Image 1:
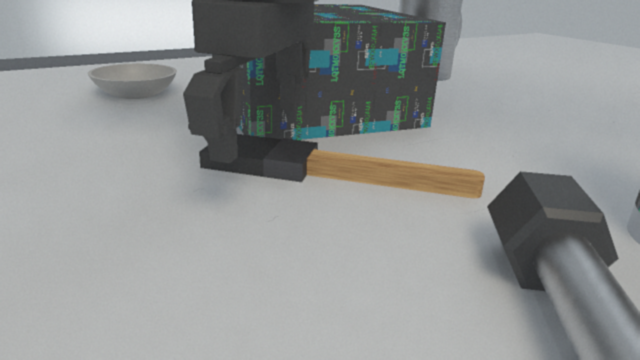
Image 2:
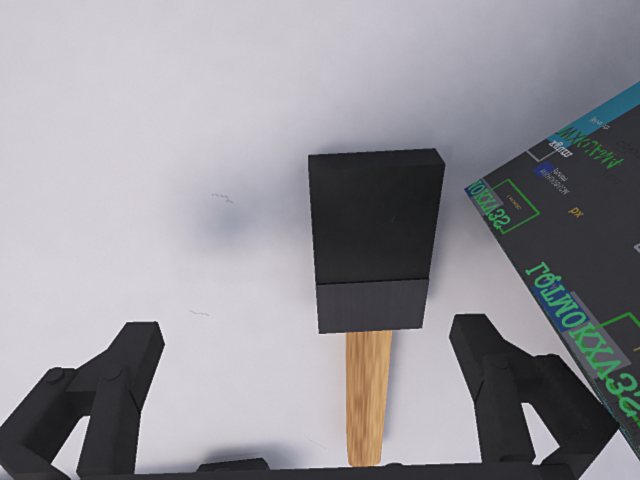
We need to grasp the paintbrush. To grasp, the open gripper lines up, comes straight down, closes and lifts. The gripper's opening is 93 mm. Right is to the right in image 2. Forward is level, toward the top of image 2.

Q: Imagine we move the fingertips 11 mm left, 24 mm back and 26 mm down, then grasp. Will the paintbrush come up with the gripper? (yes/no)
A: no
